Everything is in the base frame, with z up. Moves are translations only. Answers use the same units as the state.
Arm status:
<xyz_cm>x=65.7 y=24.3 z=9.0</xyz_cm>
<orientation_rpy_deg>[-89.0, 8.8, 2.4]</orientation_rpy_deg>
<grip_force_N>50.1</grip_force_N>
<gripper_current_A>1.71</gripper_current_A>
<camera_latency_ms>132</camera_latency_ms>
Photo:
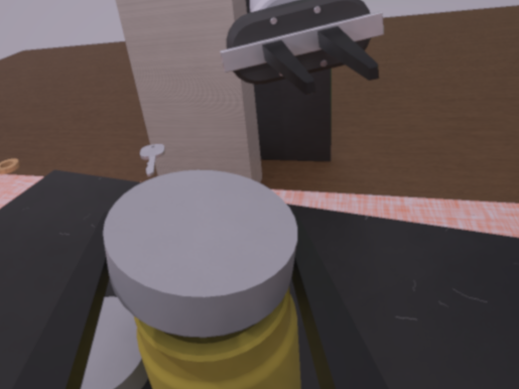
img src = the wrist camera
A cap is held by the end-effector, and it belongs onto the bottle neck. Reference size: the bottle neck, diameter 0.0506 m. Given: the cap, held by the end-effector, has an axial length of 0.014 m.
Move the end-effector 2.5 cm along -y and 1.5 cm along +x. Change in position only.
x=1.5 y=-2.5 z=0.0
